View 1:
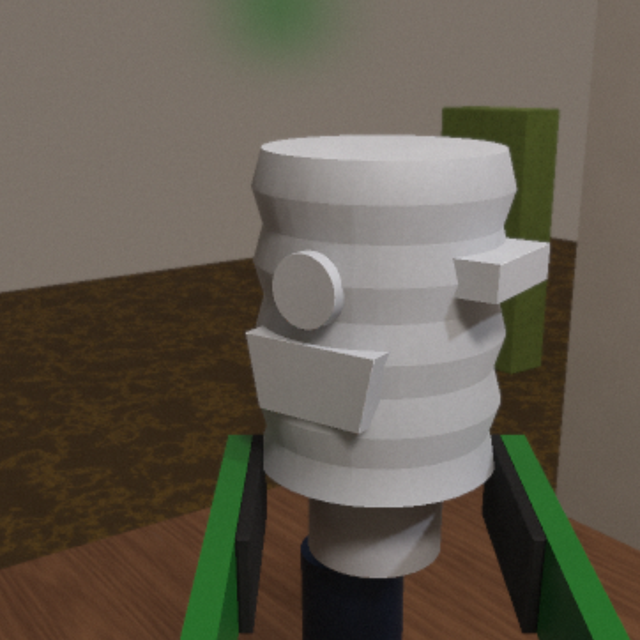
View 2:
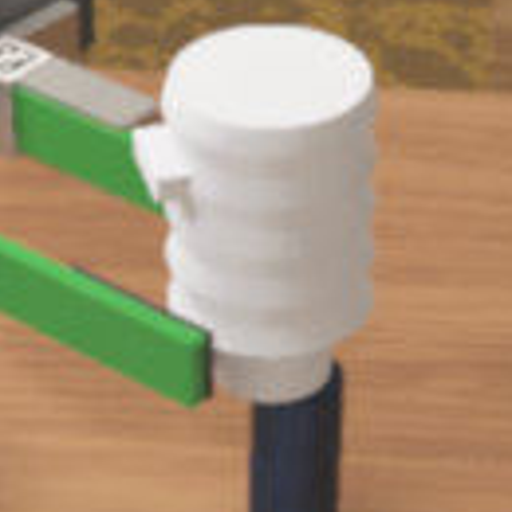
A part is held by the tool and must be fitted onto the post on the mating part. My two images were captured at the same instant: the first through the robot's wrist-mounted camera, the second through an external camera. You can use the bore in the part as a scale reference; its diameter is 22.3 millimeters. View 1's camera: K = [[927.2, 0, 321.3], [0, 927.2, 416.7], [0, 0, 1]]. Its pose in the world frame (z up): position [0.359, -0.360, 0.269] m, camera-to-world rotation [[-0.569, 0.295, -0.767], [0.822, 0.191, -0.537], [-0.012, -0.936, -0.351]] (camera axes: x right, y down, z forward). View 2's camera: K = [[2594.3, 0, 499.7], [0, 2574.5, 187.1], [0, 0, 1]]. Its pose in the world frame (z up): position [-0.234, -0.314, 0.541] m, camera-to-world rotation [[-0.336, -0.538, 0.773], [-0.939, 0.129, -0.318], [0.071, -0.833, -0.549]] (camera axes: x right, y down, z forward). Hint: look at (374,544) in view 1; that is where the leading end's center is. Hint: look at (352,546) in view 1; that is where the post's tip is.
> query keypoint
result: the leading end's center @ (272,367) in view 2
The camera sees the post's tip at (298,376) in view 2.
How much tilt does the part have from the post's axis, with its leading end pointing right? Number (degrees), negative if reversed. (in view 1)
-1

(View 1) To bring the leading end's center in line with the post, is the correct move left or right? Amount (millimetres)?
4.5 mm left

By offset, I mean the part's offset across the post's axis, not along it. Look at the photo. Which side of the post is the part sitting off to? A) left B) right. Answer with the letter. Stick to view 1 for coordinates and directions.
B

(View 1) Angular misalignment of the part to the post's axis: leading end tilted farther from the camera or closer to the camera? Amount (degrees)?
1° farther

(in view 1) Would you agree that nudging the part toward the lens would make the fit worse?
Yes

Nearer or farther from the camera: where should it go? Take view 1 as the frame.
farther
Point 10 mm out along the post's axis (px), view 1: (352,503)
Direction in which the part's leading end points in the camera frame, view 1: [0.00, 0.93, 0.37]
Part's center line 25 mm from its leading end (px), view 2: (271,278)
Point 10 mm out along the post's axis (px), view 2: (299,341)
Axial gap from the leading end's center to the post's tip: 2.9 mm
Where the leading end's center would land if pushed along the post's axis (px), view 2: (271,377)
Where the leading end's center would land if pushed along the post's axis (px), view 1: (374,556)
